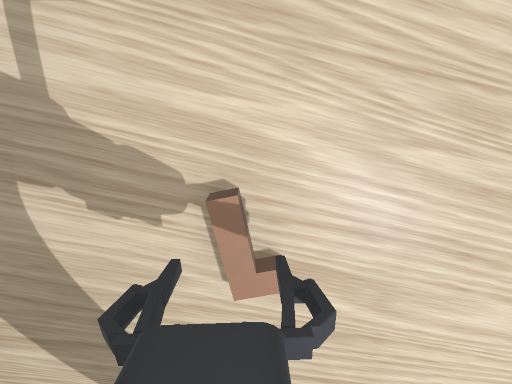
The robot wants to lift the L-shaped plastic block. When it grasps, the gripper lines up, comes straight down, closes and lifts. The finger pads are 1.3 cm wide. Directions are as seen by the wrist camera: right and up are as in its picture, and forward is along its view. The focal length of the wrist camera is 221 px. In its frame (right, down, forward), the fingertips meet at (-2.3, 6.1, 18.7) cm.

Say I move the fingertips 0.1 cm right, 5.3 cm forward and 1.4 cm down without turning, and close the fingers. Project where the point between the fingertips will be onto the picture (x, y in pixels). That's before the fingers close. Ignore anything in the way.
(235, 261)

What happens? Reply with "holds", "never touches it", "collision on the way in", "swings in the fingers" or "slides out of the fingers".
collision on the way in

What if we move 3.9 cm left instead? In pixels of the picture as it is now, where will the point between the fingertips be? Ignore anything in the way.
(182, 263)

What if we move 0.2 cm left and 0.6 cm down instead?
(226, 271)

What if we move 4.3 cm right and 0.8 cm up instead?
(278, 254)

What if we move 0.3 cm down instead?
(228, 267)
